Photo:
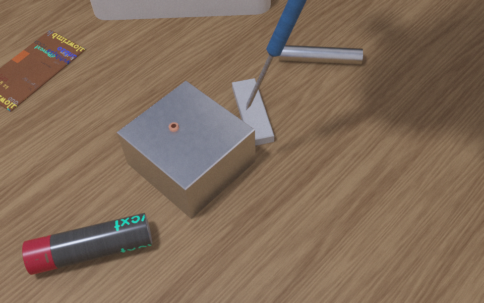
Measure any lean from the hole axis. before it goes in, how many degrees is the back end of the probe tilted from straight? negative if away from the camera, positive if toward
-9.5°

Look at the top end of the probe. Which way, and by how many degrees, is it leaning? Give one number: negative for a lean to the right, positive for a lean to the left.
-23.0°

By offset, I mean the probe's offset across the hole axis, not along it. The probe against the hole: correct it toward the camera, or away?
away

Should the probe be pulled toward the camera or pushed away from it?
pushed

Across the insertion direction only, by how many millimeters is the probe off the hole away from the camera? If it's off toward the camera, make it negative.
-9 mm

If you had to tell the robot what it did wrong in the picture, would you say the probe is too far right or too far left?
I'd say it's too far right.

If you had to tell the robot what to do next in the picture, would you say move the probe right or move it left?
I'd say move it left.

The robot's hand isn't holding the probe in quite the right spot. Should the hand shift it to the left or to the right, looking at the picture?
It should shift it to the left.
